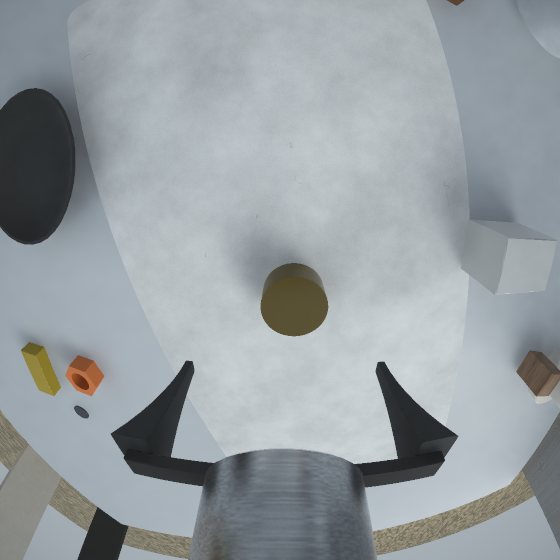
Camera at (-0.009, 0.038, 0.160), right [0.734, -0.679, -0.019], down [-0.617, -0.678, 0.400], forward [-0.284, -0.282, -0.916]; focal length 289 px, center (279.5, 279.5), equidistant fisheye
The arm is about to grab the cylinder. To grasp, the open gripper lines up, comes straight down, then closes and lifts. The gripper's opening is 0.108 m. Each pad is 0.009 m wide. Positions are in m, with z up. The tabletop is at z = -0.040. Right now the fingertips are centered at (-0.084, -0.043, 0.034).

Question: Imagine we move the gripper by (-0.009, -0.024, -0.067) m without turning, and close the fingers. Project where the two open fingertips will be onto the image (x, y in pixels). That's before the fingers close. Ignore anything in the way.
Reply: (230, 336) and (361, 336)

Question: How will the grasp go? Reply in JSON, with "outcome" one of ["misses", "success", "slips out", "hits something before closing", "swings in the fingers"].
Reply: {"outcome": "misses"}

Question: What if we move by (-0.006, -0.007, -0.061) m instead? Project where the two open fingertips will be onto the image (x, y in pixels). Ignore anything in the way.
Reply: (216, 324) and (354, 324)

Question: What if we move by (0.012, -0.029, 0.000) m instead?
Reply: (242, 384) and (413, 379)

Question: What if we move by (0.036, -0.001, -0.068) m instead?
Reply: (249, 282) and (391, 282)

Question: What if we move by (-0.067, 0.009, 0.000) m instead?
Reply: (132, 398) and (282, 411)

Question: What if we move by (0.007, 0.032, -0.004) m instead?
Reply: (160, 321) and (354, 323)

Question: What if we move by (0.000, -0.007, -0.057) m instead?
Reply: (220, 323) and (362, 323)

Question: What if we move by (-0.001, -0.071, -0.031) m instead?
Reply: (276, 393) and (409, 387)

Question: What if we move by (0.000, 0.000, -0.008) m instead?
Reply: (196, 357) and (373, 358)
